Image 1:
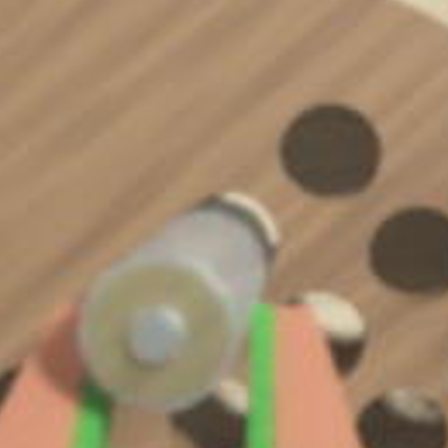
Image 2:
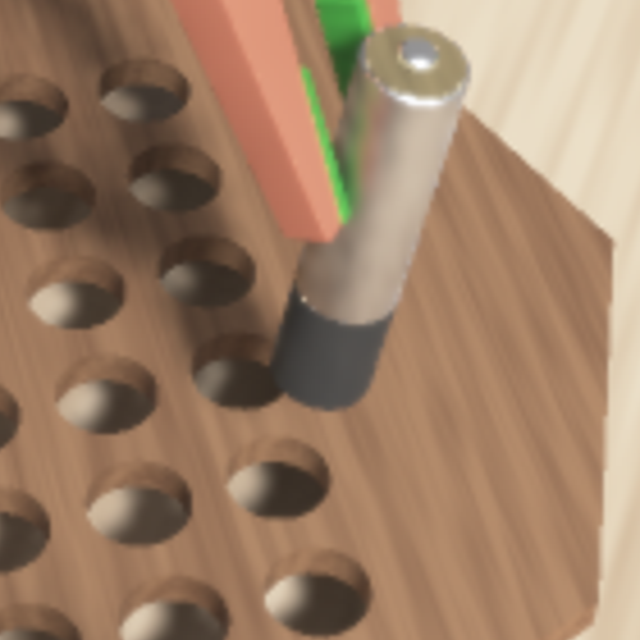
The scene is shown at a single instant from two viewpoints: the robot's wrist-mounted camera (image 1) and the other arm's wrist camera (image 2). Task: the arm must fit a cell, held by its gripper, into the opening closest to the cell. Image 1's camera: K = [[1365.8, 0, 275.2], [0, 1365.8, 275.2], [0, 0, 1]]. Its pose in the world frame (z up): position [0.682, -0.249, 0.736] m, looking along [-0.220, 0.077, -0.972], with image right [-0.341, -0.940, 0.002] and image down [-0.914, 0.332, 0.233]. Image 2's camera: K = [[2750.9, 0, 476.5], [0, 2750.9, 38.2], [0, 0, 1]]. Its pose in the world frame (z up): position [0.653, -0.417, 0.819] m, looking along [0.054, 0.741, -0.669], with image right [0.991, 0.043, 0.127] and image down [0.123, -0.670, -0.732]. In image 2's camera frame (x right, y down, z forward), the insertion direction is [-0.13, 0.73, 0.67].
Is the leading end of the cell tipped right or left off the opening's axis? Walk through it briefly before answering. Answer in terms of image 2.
Leading end at (320,372)
30 mm back along its center line: (383,167)
If it were straight, that would be at (348,165)
The difference has a component of 34.8 px right
At about 10.63 px/mm, that's 34.8 / 10.63 = 3.3 mm
Its tail end leans asin(3.3 / 30) = 6° that way, so its leading end points left
=> Left
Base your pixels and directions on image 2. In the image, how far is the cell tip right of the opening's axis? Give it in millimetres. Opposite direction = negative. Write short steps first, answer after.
Leading end at (320,372), opening at (278,477)
Gap along the axis ≈ 18.6 mm
Pushed straight in, it lands at (304,486)
Its miss has a component of 27.3 px right
Scale that way ≈ 9.45 px/mm
Offset = 27.3 / 9.45 = 2.9 mm
=> 2.9
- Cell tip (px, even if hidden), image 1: (219,252)
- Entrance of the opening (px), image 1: (227,242)
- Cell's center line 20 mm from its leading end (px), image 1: (197,281)
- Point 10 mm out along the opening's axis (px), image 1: (224,262)
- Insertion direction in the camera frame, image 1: [0.00, -0.23, 0.97]
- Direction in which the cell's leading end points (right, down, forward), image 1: [0.05, -0.14, 0.99]
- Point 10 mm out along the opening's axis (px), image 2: (285,416)
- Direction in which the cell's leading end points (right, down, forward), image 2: [-0.24, 0.72, 0.65]
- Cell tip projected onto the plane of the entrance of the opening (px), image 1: (225,216)
